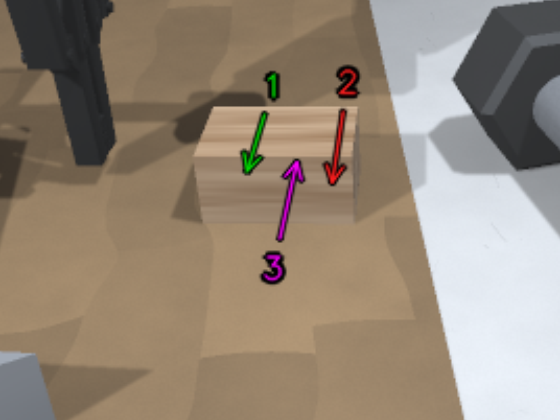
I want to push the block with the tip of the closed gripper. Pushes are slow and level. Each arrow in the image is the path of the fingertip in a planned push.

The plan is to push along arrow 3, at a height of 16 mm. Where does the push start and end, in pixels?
From (279, 239) to (296, 162)

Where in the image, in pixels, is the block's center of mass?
(281, 163)

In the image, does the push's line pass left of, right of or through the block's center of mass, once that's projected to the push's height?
Right of it

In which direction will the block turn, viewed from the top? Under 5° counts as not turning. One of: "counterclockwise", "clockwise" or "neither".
counterclockwise
